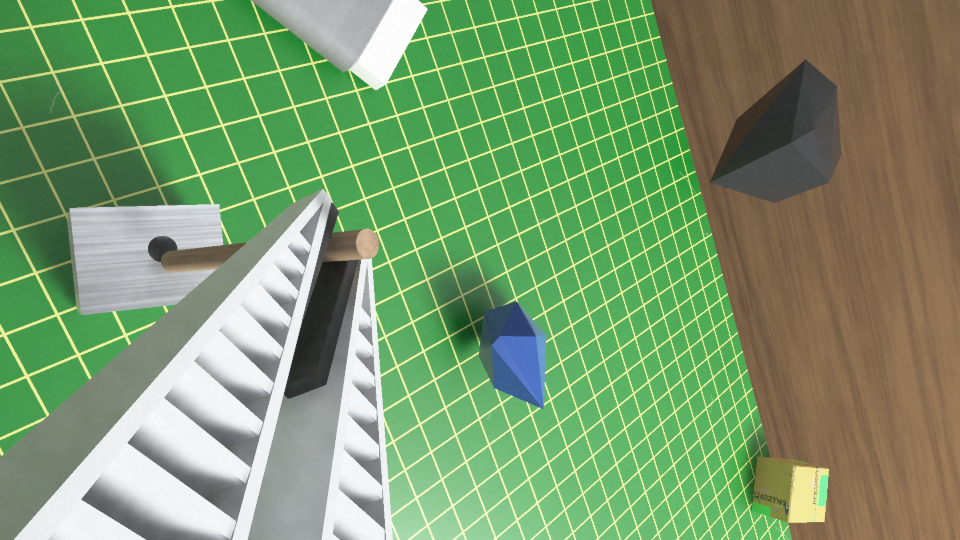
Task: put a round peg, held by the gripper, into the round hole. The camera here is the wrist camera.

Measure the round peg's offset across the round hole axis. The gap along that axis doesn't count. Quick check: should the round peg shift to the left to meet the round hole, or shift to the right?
It should shift to the left.
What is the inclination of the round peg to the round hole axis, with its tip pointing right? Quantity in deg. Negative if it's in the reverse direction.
-17
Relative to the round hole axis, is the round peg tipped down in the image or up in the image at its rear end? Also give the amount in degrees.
1° up
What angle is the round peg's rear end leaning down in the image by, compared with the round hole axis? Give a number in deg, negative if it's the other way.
-1
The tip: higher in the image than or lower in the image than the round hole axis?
Lower
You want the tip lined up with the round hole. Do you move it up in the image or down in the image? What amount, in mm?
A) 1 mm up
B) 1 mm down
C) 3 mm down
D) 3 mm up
D
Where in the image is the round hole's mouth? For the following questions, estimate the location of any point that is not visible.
(162, 249)
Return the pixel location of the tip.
(171, 261)
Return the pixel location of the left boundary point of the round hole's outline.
(147, 248)
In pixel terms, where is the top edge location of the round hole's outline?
(163, 235)
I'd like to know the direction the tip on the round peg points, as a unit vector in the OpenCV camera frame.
[-0.79, 0.04, 0.61]
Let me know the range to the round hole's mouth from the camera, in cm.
15.8 cm
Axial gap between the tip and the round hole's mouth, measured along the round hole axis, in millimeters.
Hard to tell from nearly end-on: probably 3 to 20 mm. A side view would settle it.
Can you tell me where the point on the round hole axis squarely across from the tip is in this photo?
(169, 247)
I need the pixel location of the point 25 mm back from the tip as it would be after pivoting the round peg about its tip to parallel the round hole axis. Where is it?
(193, 257)
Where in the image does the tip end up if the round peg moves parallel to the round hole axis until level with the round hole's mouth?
(165, 262)
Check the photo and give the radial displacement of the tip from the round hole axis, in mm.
3
